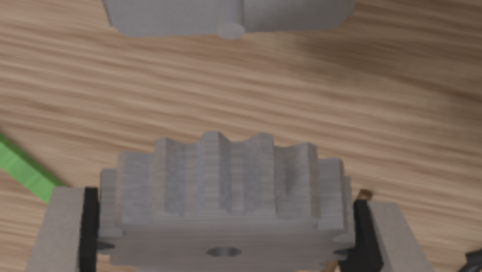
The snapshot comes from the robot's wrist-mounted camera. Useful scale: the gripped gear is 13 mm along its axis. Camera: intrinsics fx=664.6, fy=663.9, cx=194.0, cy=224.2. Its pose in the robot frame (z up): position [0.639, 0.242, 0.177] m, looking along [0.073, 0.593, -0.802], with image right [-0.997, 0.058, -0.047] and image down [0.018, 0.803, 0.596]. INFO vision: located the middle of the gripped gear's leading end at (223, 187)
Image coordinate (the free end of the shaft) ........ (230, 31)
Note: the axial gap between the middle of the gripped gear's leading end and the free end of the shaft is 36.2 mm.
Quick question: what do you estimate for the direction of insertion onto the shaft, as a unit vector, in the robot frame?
[0.00, -0.56, -0.83]

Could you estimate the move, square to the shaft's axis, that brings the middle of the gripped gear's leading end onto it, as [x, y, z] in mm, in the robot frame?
[-1.9, 0.1, -0.1]

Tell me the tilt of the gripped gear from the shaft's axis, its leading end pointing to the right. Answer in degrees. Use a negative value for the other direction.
0

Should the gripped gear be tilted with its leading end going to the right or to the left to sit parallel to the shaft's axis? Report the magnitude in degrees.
0°

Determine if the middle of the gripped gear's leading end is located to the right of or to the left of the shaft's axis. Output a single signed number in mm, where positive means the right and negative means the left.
-2

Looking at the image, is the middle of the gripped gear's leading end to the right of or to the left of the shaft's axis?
Left

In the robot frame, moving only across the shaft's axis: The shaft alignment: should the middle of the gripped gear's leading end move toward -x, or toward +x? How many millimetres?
-x, 2 mm

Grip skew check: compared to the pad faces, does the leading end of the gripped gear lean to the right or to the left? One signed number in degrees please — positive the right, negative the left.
0
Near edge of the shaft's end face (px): (230, 23)
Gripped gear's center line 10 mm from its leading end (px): (223, 236)
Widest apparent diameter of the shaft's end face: 28 px
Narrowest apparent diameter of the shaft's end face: 17 px
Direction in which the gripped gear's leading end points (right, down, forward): [0.01, -0.94, 0.33]
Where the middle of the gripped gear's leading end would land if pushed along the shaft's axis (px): (222, 31)
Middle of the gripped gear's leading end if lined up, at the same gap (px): (233, 187)
